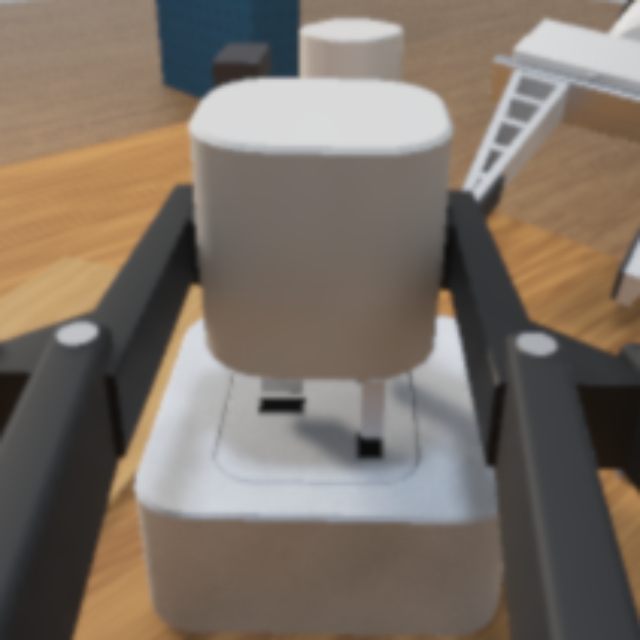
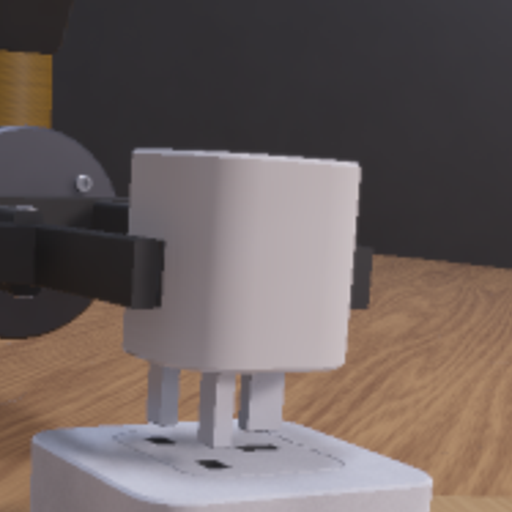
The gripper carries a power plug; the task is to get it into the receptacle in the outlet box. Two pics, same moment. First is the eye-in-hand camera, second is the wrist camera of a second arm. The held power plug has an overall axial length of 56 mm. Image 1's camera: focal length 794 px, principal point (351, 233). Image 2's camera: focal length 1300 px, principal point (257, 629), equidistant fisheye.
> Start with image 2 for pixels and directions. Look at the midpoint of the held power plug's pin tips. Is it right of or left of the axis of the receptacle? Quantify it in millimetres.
0.0 mm
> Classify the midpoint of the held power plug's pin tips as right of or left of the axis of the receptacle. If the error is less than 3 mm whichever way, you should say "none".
none
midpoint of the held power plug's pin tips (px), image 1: (321, 389)
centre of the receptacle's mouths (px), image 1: (320, 406)
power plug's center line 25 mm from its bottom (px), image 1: (322, 276)
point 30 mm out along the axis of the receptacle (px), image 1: (320, 271)
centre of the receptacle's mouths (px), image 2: (226, 449)
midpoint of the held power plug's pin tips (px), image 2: (227, 432)
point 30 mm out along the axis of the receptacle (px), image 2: (236, 304)
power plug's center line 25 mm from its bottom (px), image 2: (235, 310)
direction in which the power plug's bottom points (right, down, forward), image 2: [-0.07, 0.94, 0.34]
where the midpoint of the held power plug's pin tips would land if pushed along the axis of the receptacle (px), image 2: (226, 450)
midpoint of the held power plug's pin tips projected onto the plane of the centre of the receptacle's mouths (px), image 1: (321, 405)
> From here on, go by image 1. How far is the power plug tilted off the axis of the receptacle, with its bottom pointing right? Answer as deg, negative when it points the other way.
0
